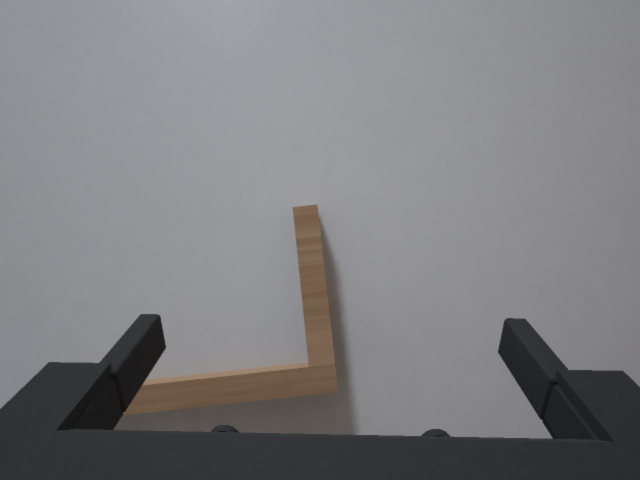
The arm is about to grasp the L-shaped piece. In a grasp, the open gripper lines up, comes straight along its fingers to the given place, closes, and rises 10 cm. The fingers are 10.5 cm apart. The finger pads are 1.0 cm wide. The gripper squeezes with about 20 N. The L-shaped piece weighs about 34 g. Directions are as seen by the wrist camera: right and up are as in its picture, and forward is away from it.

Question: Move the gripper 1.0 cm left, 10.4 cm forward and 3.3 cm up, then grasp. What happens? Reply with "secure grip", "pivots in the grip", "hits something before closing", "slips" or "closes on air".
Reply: secure grip

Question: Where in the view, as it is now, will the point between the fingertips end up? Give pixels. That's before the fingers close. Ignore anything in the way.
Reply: (309, 233)

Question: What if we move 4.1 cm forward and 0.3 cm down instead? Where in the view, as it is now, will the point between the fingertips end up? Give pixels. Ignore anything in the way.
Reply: (327, 316)

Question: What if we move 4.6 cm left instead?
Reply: (183, 333)

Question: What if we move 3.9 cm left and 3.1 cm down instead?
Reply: (205, 432)

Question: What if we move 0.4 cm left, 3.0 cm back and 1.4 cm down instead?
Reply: (317, 427)

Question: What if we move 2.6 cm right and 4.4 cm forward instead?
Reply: (387, 308)

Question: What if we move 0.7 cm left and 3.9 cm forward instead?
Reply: (310, 310)

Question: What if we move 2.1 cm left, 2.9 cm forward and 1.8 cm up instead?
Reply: (272, 268)

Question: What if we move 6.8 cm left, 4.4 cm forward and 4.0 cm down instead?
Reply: (168, 402)
